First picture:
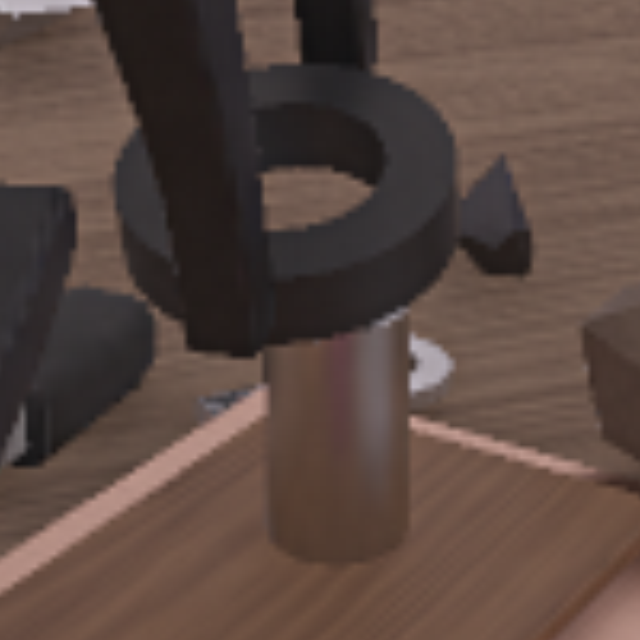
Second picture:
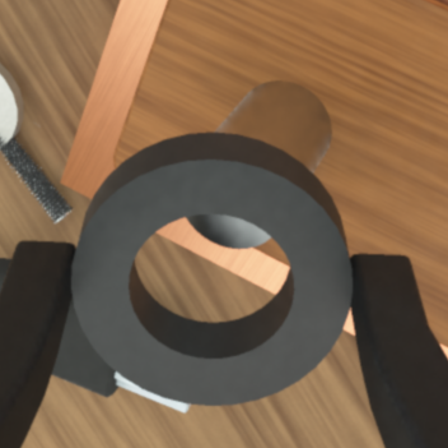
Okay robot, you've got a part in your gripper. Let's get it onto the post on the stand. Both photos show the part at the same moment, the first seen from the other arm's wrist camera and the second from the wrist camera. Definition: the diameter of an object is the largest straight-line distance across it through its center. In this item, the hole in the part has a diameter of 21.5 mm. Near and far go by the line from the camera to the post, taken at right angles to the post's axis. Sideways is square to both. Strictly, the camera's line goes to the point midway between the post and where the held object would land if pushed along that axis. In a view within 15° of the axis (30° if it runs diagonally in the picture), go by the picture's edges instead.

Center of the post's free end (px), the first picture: [335, 301]
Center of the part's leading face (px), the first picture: [292, 229]
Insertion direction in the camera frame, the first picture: [0.01, 0.97, 0.26]
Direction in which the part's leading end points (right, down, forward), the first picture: [0.07, 0.84, 0.54]
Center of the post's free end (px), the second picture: [230, 198]
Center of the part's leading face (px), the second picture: [212, 254]
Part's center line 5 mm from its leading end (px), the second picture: [211, 272]
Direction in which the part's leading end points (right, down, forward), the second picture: [0.04, -0.38, 0.92]
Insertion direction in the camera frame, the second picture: [0.35, -0.37, 0.86]
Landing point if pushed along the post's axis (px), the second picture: [230, 228]
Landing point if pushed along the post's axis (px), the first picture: [293, 298]
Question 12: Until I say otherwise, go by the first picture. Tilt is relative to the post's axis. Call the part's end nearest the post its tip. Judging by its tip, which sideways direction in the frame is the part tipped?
Right
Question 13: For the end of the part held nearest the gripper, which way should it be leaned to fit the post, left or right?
right
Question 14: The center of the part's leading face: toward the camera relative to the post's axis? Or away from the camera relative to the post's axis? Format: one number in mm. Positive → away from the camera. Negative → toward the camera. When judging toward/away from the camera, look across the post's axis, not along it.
1
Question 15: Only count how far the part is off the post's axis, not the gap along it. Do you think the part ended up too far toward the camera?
No
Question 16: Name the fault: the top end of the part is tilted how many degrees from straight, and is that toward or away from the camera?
18 degrees toward the camera
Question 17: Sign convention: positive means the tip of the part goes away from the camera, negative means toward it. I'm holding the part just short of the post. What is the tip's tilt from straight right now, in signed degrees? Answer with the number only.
18
